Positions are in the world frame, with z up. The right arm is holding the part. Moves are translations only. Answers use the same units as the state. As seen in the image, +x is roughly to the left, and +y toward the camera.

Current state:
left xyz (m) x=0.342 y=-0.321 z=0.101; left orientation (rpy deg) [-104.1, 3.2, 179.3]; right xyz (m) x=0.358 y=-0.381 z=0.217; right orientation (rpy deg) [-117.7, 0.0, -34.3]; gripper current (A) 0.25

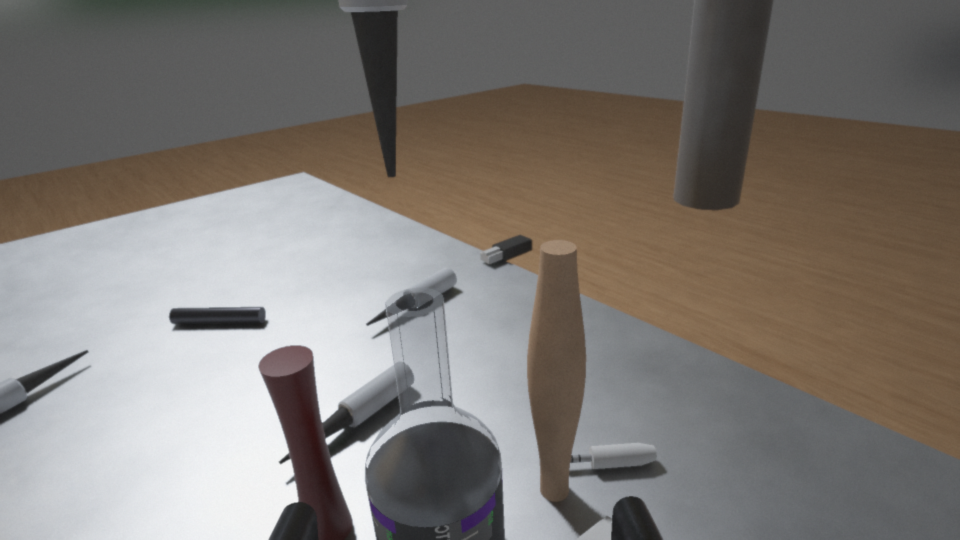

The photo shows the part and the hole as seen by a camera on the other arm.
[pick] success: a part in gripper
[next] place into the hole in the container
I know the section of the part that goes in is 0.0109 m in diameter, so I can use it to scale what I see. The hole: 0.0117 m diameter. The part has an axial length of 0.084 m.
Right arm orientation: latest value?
[-117.7, 0.0, -34.3]

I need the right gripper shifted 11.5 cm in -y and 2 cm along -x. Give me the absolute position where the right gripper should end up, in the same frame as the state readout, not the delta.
x=0.338 y=-0.496 z=0.217
